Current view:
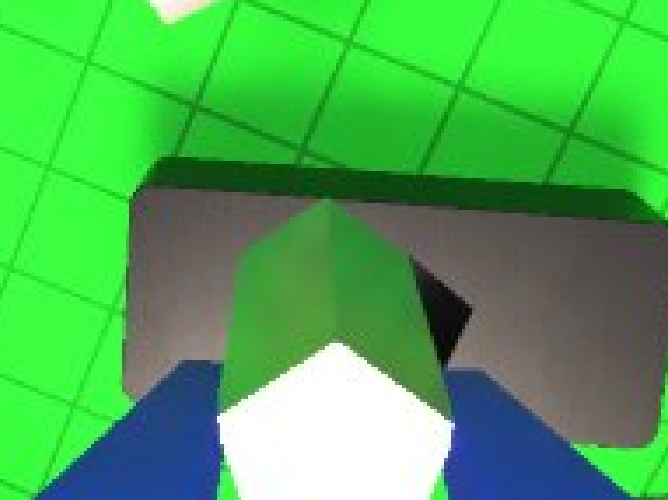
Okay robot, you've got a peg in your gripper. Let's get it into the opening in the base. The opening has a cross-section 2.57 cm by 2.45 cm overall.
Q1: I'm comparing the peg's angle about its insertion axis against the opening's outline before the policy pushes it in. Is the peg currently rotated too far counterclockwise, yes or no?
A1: Yes.
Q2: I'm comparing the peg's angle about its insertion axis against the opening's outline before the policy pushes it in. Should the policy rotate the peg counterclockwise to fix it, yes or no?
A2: No.
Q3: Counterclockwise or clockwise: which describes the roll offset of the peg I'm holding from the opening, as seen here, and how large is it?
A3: Counterclockwise, 3°.
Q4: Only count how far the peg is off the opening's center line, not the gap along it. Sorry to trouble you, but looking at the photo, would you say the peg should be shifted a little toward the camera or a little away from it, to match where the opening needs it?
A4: away
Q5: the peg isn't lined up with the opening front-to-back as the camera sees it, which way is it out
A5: forward, toward the camera
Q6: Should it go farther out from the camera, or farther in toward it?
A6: Farther out from the camera, 21.4 mm.
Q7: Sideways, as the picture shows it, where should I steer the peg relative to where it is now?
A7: Further right
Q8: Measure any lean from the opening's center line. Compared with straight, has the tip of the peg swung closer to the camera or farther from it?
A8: closer
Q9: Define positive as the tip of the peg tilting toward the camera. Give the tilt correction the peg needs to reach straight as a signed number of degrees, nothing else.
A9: -2
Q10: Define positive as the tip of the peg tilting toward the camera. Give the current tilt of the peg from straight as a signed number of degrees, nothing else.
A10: 2
